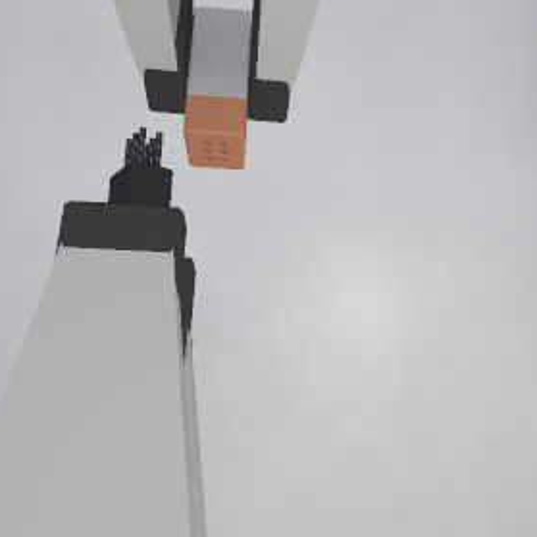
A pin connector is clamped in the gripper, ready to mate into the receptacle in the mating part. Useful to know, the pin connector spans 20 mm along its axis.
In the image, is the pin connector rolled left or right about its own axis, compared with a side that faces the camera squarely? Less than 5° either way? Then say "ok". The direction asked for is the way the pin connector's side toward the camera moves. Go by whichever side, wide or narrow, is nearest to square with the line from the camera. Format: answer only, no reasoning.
Right
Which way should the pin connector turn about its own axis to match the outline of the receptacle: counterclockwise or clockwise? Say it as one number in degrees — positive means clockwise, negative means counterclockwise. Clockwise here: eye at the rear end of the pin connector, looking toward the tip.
-32
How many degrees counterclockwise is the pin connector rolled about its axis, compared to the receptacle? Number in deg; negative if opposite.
-32
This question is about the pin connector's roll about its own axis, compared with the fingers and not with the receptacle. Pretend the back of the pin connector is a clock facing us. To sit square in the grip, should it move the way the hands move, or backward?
It should move backward, 32°.
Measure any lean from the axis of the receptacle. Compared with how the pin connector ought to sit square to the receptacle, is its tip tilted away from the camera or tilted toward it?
Toward it
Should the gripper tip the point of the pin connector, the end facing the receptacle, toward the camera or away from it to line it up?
Away from it
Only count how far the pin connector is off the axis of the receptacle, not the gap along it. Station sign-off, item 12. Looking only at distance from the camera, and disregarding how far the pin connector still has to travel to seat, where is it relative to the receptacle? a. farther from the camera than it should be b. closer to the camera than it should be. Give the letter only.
b
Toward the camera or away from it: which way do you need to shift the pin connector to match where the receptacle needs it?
Away
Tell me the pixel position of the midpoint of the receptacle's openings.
(215, 152)
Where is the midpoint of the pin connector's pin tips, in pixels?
(144, 136)
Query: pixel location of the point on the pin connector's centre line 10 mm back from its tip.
(138, 200)
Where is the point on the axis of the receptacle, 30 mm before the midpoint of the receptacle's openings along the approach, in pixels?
(201, 330)
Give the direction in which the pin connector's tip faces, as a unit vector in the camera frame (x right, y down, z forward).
[0.03, -0.98, 0.21]
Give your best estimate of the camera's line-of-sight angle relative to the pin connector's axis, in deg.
66°
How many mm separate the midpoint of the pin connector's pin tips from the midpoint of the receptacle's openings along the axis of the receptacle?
3 mm
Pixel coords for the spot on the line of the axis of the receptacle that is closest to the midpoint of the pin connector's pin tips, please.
(213, 168)
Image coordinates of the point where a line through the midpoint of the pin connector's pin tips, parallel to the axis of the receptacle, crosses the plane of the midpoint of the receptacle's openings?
(146, 118)
